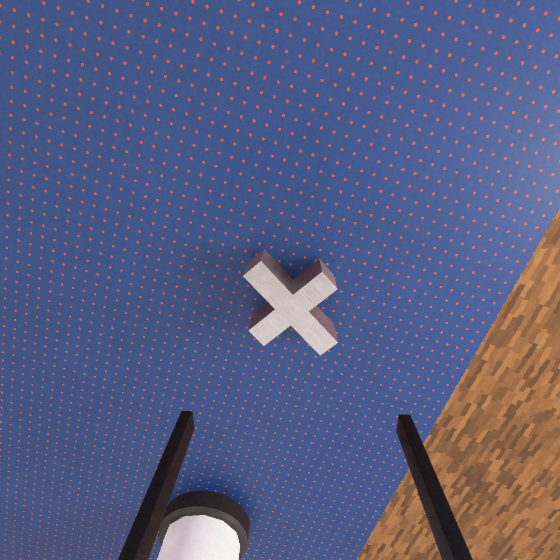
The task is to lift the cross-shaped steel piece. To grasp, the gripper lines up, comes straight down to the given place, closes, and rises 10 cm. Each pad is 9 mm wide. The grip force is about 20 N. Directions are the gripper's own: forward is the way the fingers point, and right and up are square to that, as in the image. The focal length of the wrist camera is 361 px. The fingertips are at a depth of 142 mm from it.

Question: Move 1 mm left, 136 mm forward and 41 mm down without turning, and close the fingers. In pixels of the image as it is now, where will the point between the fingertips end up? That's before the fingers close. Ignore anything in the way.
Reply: (293, 339)

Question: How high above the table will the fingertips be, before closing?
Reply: 11 mm

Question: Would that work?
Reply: No.
